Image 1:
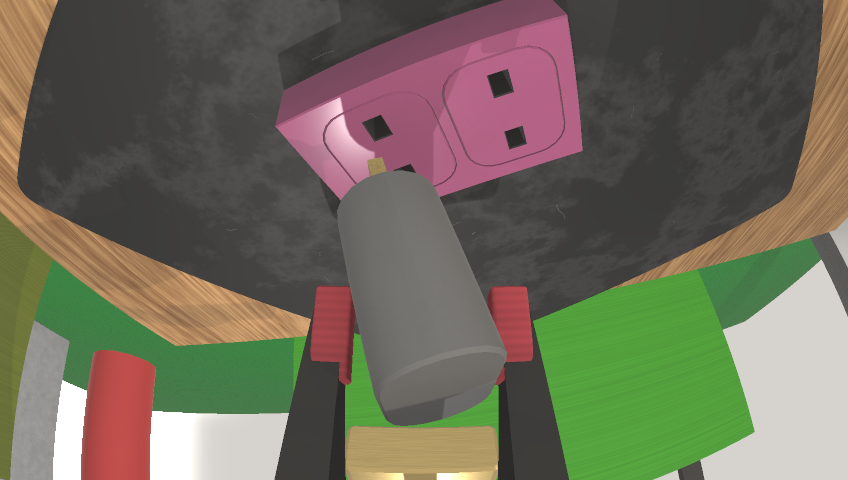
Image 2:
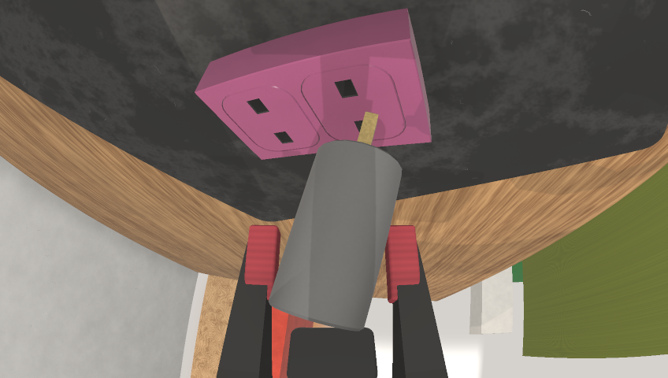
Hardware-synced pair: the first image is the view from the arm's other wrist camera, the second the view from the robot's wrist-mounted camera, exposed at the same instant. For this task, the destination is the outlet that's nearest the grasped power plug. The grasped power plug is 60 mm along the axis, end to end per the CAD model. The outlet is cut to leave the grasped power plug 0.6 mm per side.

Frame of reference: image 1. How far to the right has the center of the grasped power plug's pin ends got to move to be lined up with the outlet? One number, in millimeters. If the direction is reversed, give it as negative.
5
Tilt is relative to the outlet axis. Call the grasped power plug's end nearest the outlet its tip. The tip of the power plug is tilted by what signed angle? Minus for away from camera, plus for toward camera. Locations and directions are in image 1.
-6°
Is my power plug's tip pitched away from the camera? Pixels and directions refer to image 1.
Yes.
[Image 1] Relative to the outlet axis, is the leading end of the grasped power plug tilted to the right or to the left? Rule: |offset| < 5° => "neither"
left
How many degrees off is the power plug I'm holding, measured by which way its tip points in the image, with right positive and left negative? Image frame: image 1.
-9°
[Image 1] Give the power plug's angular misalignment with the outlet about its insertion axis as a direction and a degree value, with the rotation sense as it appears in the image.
clockwise 21 deg
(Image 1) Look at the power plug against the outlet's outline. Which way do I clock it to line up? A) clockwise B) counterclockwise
B
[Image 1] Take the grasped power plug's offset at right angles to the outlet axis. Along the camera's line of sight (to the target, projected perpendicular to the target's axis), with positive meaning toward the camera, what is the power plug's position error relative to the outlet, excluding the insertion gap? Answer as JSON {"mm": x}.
{"mm": -3}
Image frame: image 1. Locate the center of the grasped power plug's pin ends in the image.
(379, 195)
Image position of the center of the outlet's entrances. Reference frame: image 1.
(393, 153)
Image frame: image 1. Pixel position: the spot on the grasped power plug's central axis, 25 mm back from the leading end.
(399, 263)
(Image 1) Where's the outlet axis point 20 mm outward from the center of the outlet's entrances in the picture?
(398, 202)
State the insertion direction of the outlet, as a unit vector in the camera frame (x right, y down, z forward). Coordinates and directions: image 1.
[-0.12, -0.82, 0.55]
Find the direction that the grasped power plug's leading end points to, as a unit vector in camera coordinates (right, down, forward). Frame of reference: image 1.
[-0.27, -0.74, 0.61]
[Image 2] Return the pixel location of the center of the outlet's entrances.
(356, 109)
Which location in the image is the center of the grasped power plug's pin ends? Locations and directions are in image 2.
(368, 135)
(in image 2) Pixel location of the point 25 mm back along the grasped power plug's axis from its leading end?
(350, 203)
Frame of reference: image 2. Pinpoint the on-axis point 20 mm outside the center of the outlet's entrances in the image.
(351, 153)
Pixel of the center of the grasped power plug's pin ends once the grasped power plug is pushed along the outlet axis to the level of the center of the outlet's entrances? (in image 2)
(370, 105)
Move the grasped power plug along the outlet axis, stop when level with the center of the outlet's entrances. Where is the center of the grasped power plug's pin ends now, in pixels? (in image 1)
(377, 162)
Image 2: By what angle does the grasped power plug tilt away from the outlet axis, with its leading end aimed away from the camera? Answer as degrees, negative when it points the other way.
-5
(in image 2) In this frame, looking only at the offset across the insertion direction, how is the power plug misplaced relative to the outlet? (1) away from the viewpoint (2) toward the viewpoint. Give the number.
2
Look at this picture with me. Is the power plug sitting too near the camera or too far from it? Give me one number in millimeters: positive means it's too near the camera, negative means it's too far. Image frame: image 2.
+3 mm
